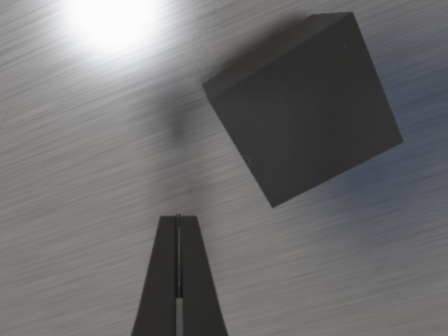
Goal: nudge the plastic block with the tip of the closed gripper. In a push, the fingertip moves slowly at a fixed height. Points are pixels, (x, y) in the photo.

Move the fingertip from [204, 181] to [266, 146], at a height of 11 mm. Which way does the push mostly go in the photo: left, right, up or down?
right

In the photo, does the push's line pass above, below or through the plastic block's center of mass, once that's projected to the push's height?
Below it

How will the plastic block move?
It slides, and turns counterclockwise by about 15° (seen from above).
